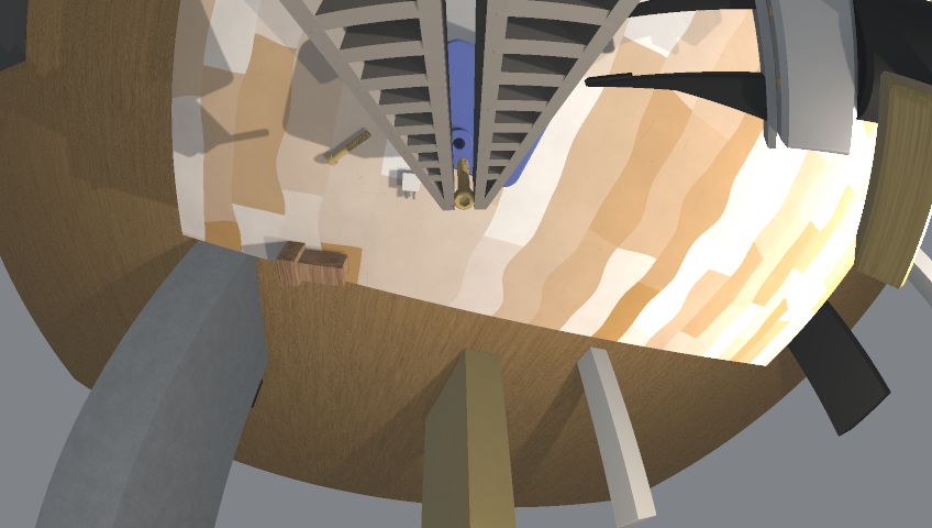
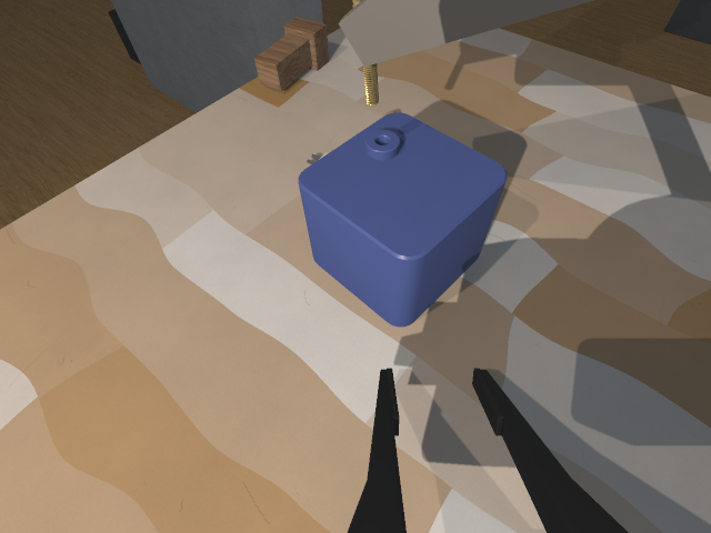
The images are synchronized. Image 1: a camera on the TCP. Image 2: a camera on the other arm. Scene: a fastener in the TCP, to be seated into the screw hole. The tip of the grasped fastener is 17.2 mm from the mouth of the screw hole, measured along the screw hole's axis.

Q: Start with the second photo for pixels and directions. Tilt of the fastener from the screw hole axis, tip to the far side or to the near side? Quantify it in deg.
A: 1° to the near side
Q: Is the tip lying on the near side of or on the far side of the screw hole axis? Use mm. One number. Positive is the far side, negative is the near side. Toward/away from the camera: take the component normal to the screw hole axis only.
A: -1
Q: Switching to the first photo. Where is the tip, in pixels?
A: (462,162)
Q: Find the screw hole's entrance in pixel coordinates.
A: (458,143)
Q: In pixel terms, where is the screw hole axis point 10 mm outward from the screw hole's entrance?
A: (458,150)
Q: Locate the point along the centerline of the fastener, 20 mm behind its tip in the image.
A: (463,183)
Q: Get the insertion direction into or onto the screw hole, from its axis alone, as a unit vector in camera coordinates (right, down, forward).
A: [-0.02, -0.61, 0.79]
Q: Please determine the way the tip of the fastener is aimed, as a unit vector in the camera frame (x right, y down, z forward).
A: [-0.02, -0.66, 0.75]
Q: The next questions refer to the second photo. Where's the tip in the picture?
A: (372,102)
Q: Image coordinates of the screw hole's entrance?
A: (382,140)
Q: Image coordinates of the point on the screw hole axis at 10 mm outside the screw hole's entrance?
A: (383,118)
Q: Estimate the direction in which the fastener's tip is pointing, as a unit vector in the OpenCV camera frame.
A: [0.09, 0.58, 0.81]
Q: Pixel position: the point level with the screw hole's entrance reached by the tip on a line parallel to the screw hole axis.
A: (372,141)
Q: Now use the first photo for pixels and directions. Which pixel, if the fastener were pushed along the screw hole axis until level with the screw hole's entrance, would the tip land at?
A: (462,150)
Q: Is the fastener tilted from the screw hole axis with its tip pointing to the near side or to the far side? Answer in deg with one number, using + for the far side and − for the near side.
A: -4
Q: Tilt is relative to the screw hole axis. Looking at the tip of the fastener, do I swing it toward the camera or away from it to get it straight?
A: Away
